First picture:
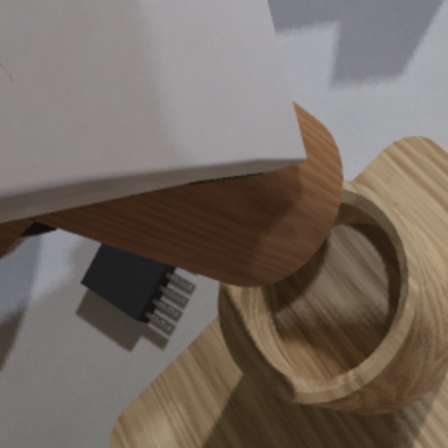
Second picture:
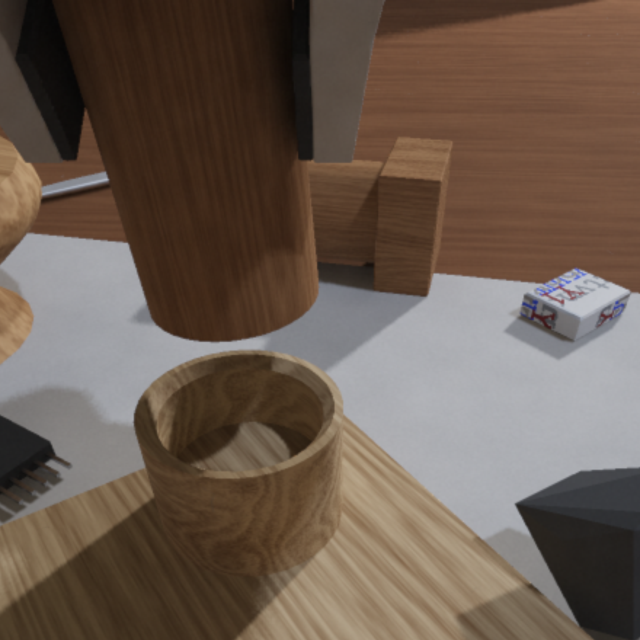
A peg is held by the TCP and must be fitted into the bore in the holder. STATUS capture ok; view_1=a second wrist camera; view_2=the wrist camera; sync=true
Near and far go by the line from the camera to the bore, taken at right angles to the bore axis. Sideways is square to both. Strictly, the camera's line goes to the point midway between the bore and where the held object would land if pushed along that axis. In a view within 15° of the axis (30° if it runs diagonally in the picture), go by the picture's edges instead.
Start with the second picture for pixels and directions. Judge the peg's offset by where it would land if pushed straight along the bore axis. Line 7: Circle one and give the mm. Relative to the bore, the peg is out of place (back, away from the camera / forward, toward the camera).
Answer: Back, away from the camera, 11 mm

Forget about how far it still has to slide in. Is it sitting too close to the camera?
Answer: No

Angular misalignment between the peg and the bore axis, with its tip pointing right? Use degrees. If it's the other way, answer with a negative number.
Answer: 4

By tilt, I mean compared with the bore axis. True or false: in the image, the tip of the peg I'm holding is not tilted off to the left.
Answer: True
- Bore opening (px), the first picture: (311, 283)
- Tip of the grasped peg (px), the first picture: (260, 193)
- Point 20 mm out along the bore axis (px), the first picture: (250, 254)
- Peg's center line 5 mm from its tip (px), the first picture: (242, 183)
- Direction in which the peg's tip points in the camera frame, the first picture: [0.53, 0.37, 0.77]
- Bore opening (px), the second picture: (239, 407)
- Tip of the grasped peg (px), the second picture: (234, 295)
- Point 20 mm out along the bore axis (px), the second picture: (225, 304)
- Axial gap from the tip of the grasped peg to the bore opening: 16 mm
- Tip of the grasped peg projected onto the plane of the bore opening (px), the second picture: (243, 371)
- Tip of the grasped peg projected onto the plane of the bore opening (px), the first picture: (305, 222)
